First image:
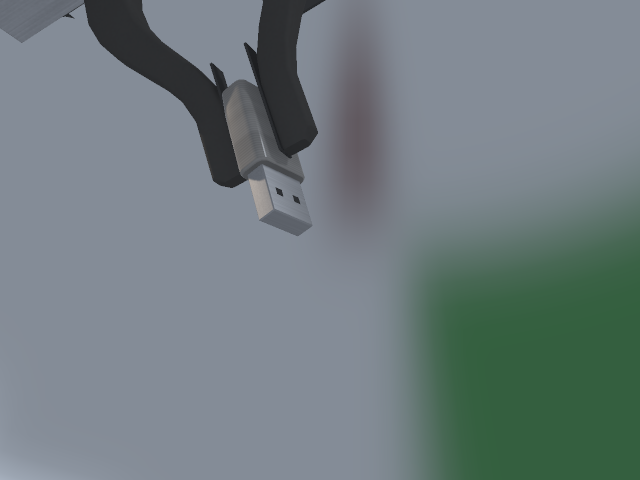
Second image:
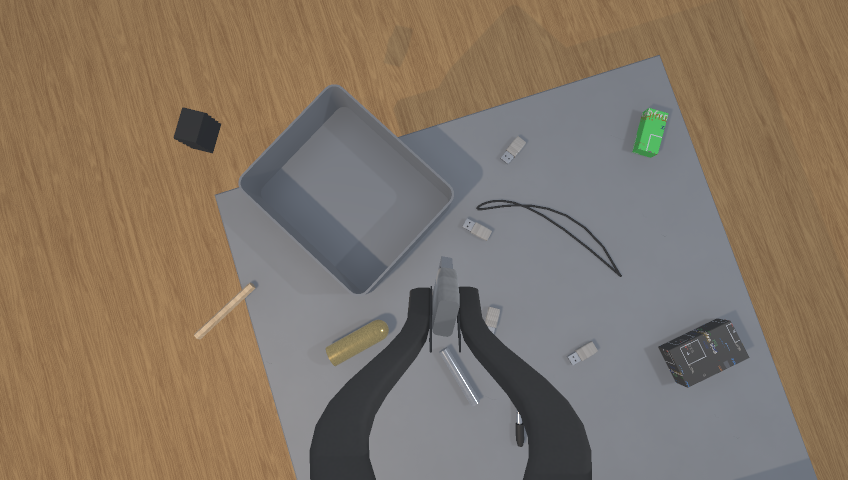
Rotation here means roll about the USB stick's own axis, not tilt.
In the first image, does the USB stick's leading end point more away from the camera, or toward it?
Toward

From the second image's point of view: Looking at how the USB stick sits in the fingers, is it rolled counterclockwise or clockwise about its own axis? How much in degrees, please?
Clockwise, 13°

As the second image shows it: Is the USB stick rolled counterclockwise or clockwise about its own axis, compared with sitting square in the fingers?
Clockwise

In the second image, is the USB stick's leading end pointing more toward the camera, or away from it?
Away

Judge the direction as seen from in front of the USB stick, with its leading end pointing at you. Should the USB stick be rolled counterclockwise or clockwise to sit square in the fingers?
Clockwise
